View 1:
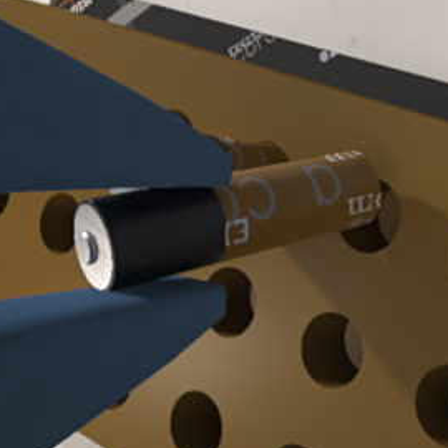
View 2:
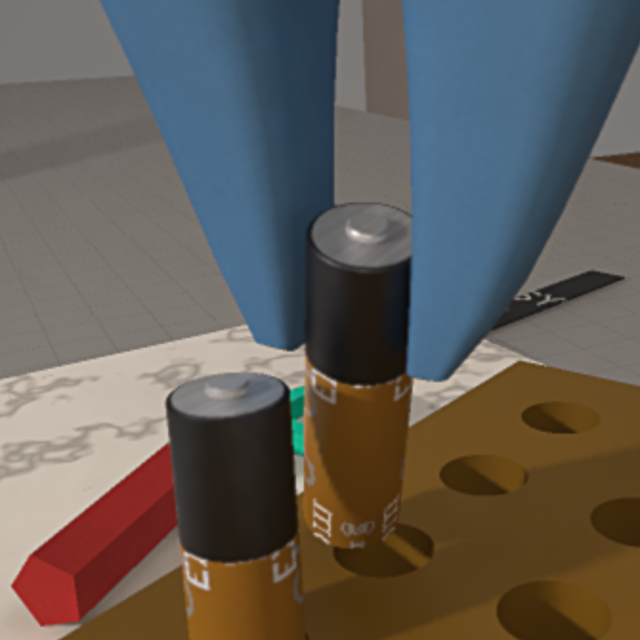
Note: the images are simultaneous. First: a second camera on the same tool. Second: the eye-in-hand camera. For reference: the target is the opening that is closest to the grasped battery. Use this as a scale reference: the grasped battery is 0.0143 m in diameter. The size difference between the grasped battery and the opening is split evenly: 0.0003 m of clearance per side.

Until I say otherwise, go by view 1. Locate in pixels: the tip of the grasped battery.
(357, 187)
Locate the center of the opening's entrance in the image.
(368, 215)
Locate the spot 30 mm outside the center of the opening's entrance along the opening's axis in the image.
(267, 213)
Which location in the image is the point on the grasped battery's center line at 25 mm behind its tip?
(241, 213)
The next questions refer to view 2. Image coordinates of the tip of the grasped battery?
(351, 510)
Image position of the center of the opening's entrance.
(383, 548)
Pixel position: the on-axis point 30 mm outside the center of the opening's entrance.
(376, 357)
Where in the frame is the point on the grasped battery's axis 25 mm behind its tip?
(358, 388)
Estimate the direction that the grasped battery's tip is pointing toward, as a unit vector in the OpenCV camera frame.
[-0.06, 0.79, 0.61]
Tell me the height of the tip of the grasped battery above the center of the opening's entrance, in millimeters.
5.0
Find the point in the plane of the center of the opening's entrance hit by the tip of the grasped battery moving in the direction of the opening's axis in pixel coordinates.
(352, 540)
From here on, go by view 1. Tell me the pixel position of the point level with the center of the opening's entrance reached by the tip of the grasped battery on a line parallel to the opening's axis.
(372, 188)
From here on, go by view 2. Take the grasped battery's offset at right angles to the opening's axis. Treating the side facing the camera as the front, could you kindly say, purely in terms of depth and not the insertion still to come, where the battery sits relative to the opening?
Behind it
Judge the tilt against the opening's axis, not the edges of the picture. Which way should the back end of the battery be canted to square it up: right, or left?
It should be canted left.
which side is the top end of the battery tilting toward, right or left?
right
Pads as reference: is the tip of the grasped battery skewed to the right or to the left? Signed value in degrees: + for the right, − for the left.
-10
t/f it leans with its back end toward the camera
true
